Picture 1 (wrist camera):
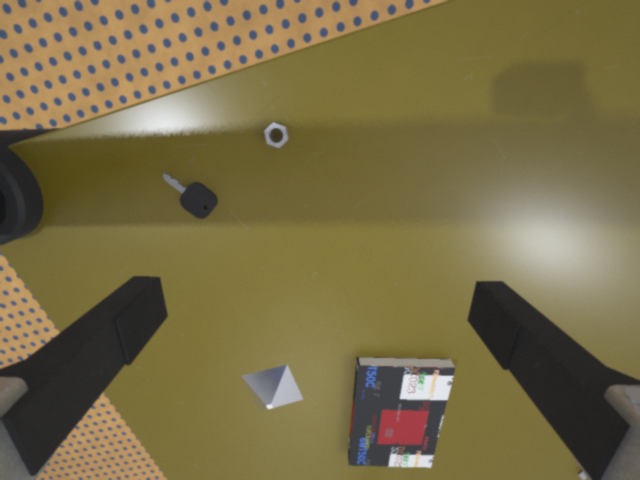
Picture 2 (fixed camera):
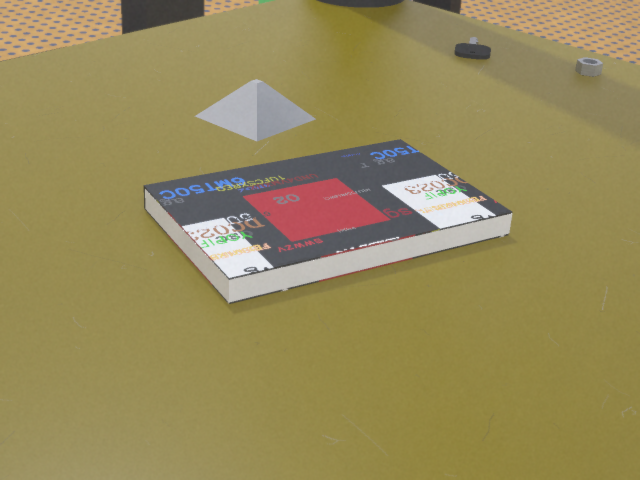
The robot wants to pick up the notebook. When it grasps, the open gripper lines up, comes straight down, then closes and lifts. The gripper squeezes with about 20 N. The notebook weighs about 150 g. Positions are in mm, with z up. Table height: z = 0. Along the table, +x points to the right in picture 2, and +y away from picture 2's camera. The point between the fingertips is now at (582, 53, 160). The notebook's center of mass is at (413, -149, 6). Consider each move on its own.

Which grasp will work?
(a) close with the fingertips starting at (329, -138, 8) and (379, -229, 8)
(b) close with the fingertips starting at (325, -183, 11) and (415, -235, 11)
(a)

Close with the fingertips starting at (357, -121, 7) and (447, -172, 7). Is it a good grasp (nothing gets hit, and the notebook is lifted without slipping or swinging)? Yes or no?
No

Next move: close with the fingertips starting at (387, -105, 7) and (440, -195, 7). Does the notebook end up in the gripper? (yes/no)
yes

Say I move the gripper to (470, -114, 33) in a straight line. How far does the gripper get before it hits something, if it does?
All the way
